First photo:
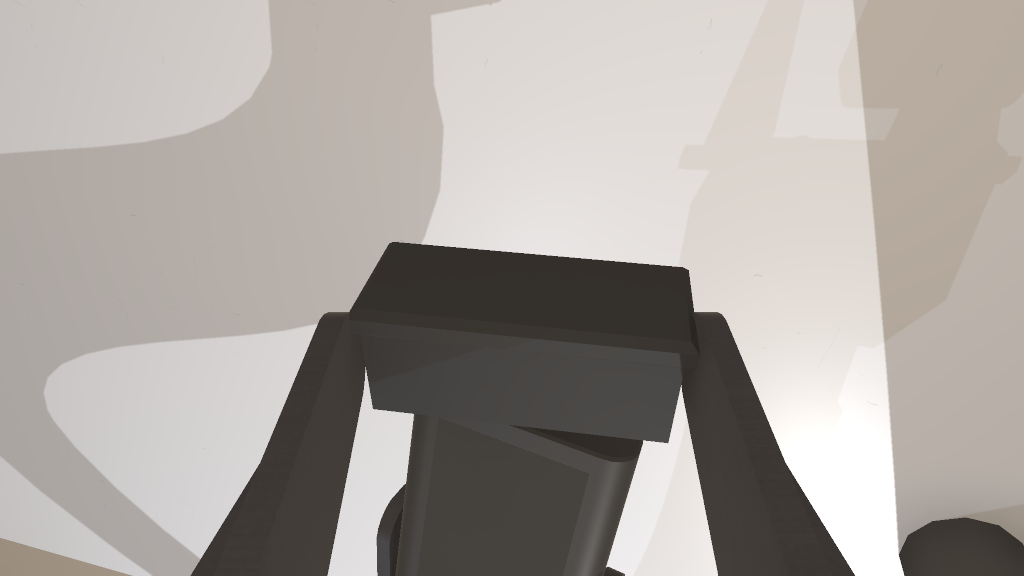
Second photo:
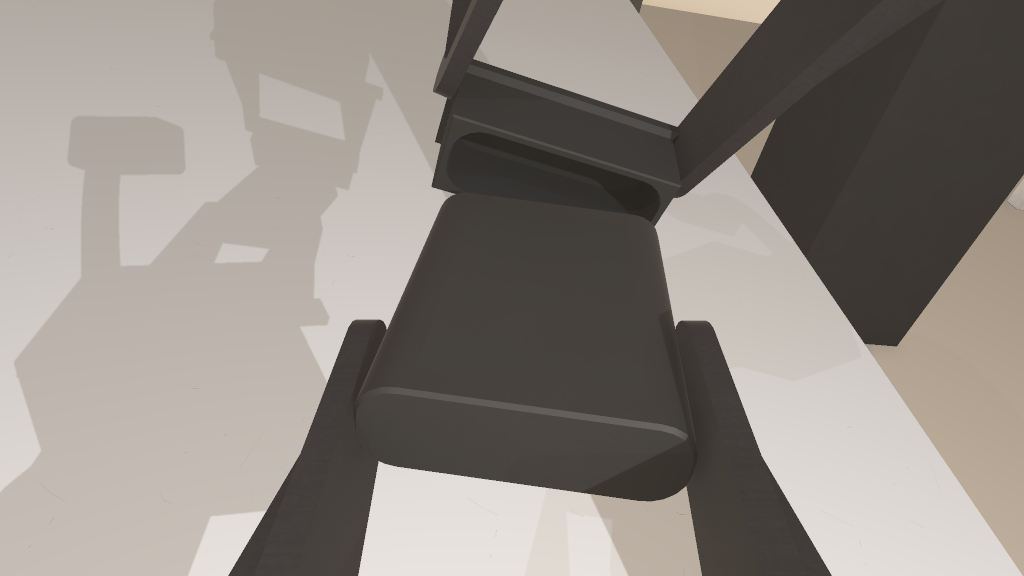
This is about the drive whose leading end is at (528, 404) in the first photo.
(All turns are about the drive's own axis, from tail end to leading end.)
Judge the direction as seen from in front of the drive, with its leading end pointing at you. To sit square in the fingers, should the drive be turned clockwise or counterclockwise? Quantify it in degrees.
clockwise, 6°
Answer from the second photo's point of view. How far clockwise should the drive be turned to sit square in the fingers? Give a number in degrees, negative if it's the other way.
-6
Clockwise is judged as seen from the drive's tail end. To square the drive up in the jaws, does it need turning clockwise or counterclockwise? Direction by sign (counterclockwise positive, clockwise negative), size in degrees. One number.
+6
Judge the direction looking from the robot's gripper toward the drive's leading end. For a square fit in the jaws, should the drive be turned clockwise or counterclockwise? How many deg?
counterclockwise, 6°
